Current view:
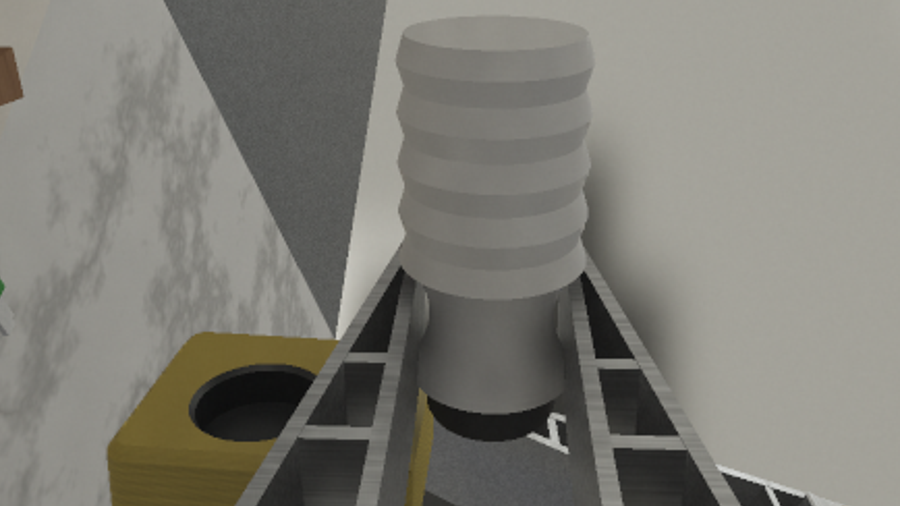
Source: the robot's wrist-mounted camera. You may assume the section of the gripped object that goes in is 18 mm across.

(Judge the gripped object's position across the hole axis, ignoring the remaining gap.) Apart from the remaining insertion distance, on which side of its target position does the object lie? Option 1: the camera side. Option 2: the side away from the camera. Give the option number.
1

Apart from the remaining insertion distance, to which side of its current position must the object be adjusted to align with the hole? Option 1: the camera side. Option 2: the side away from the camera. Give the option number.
2

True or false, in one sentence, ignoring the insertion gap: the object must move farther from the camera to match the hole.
True, it must move farther from the camera.

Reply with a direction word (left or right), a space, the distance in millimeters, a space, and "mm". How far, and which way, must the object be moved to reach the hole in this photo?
left 32.9 mm

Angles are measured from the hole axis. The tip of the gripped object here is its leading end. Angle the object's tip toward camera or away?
toward

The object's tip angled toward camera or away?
away
